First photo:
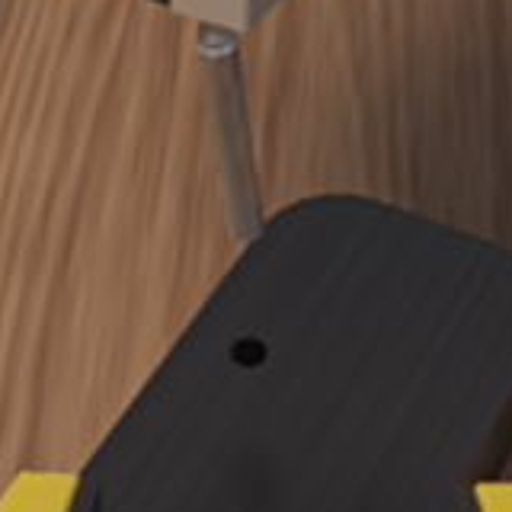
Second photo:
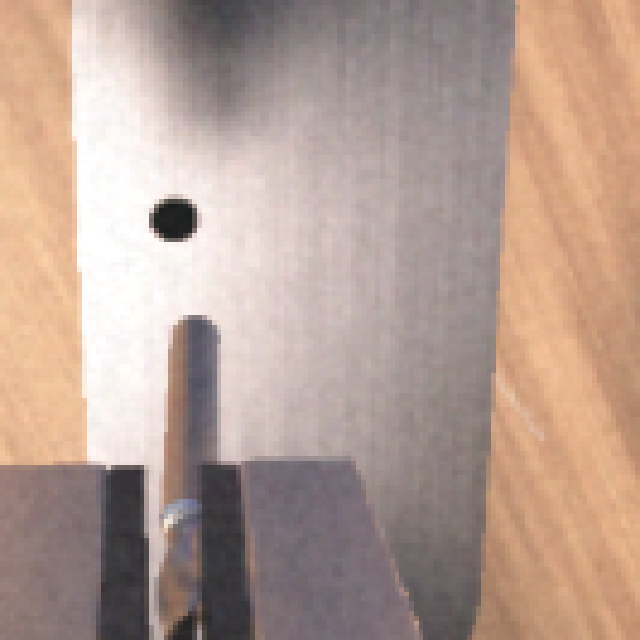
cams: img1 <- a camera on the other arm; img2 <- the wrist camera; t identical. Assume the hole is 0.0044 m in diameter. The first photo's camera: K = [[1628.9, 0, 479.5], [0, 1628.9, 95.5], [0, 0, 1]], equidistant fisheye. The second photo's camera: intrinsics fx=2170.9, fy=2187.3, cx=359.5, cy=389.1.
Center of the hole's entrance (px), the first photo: (248, 352)
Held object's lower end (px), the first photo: (246, 231)
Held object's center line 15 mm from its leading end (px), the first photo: (230, 127)
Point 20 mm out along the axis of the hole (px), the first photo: (246, 231)
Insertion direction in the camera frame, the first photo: [-0.09, 0.75, 0.65]
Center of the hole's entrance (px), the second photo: (174, 219)
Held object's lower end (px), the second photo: (195, 334)
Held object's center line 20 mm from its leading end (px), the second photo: (190, 474)
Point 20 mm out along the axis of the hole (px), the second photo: (188, 320)
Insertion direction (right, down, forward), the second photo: [-0.13, -0.46, 0.88]
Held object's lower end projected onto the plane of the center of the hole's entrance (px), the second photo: (180, 227)
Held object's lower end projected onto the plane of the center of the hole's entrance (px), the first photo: (249, 358)
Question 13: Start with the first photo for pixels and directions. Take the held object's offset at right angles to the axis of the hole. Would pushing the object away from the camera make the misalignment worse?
No
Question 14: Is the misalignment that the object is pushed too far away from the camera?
No
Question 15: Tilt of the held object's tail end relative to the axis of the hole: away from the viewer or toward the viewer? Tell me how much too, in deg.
1° toward
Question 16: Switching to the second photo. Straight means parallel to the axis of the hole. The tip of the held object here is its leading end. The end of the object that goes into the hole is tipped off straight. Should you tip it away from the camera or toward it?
away
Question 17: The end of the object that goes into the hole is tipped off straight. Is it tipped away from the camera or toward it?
toward
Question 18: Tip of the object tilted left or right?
Right
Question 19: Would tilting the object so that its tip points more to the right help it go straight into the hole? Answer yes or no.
no
